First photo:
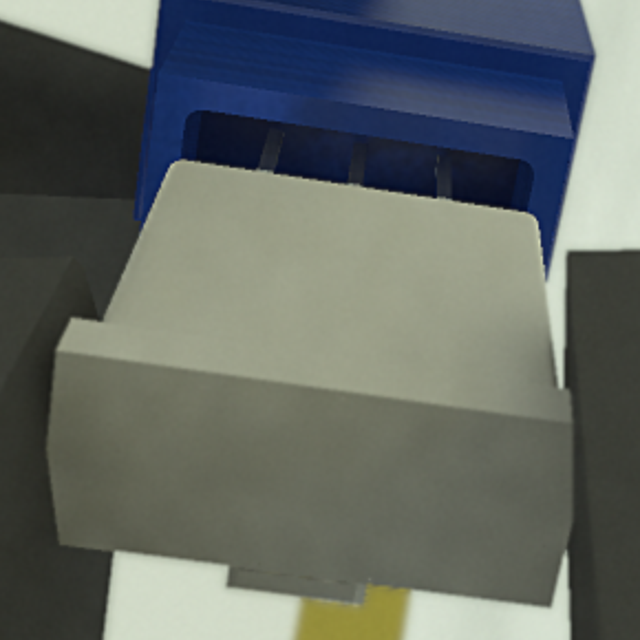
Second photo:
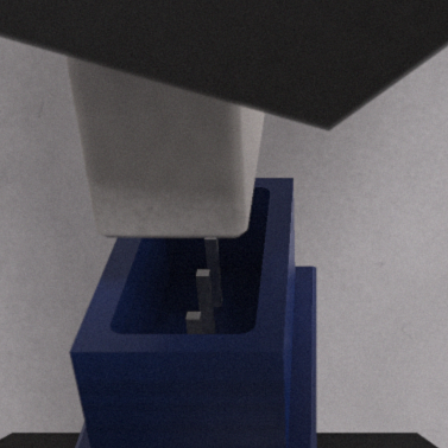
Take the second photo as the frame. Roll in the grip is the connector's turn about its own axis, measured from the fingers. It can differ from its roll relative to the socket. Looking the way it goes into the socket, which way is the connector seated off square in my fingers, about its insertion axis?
Clockwise
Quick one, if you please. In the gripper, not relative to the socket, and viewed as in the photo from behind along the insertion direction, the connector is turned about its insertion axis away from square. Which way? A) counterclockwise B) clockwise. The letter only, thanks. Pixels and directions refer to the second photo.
B
